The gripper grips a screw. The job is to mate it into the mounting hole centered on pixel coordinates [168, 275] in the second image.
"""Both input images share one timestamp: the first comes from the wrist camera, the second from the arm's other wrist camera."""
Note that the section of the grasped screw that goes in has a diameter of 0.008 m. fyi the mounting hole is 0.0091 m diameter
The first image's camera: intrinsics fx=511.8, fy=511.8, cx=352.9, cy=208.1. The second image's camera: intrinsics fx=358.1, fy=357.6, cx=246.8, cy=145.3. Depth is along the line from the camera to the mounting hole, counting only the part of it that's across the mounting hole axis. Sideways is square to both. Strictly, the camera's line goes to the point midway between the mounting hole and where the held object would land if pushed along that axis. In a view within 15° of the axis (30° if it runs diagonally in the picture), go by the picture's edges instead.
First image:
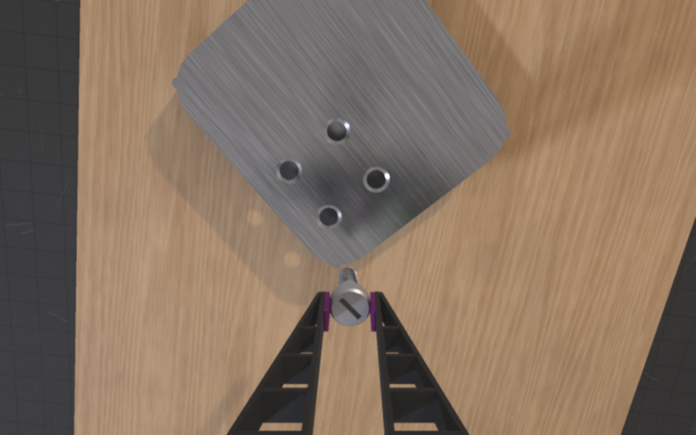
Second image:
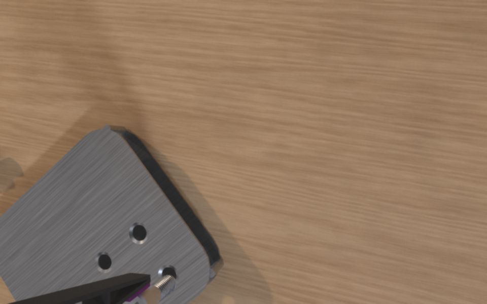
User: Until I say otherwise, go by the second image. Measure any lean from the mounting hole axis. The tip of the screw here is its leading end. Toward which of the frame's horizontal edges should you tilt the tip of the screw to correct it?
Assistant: Toward the top edge
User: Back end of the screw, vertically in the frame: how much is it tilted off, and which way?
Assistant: 1.8°, up
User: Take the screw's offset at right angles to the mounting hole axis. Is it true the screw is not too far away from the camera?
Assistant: Yes
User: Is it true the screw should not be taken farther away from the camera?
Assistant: No
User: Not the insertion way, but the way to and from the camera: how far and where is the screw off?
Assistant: 18.5 mm too close to the camera
